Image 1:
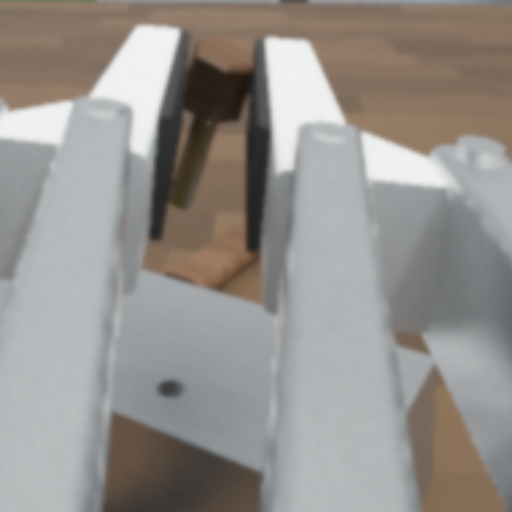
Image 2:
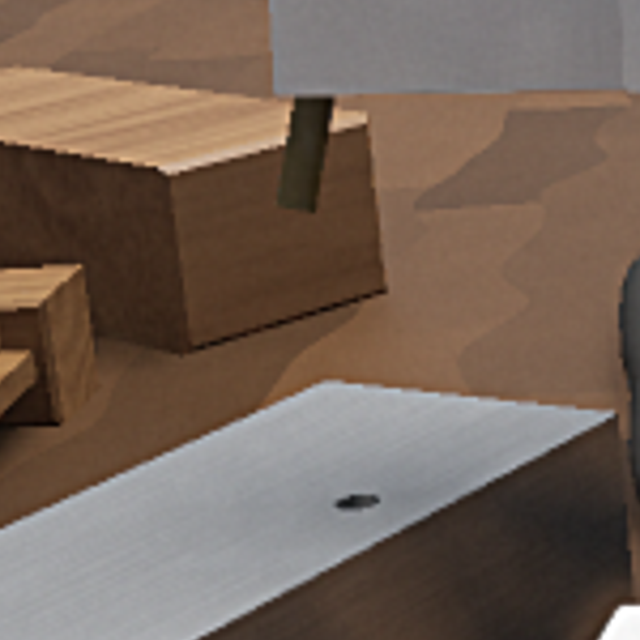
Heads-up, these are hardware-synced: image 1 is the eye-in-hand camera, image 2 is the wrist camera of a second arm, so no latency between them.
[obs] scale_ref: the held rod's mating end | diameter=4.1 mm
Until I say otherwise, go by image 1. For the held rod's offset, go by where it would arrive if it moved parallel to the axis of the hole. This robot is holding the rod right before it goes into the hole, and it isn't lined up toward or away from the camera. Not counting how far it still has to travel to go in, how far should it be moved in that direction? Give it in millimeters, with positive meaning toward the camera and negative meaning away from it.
+3.0 mm

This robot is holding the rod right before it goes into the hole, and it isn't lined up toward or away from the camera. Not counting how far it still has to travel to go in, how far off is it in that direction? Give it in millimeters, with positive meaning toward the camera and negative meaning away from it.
-3.0 mm

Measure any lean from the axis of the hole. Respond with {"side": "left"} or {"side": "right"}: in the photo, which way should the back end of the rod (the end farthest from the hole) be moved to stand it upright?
{"side": "left"}

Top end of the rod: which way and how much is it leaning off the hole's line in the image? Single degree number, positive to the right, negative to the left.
15°

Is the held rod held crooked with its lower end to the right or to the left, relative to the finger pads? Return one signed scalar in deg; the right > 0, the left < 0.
-11

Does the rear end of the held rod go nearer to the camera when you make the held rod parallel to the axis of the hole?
No

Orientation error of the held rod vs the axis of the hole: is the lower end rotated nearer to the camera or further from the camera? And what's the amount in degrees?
15° further

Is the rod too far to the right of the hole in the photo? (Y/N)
Y

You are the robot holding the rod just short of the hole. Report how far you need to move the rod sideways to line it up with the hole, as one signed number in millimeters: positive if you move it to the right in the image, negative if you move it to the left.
-1.8 mm
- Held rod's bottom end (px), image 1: [180, 201]
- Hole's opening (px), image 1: [170, 388]
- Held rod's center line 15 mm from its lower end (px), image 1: [204, 123]
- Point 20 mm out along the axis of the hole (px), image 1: [169, 270]
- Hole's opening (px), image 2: [357, 502]
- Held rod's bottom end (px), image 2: [295, 209]
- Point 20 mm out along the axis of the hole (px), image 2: [335, 310]
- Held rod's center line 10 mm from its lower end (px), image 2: [312, 109]
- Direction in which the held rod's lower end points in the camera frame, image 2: [-0.17, 0.99, 0.03]
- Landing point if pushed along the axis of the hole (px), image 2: [330, 498]
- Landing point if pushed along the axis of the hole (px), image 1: [181, 377]

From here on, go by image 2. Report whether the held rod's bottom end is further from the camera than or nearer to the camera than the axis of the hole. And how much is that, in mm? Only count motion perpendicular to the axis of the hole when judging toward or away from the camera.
2.3 mm further
